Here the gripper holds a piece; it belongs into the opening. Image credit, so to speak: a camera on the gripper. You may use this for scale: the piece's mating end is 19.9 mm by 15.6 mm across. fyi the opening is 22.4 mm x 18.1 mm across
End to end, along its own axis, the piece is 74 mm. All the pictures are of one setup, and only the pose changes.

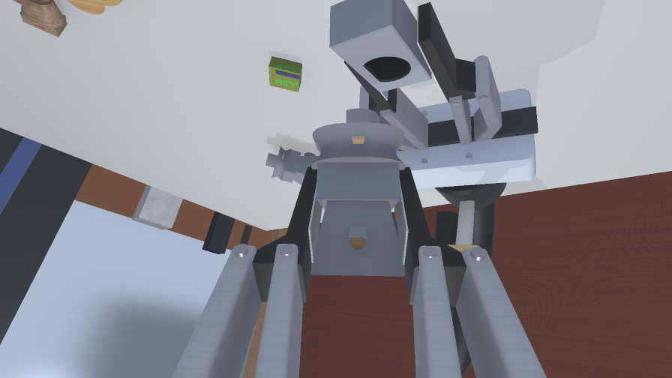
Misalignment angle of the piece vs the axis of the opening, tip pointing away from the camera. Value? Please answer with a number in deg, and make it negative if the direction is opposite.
0
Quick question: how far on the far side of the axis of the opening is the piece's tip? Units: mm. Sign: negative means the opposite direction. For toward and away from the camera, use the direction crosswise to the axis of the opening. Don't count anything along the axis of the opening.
2.1
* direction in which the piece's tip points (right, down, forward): [0.01, -0.98, 0.18]

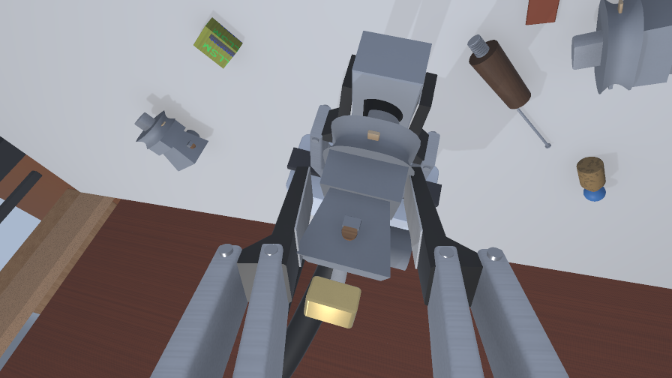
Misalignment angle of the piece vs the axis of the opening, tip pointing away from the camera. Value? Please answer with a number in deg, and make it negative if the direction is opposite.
0
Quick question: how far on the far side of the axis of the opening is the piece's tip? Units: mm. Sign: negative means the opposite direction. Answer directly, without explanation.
2.1
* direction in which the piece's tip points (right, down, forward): [0.25, -0.93, 0.26]
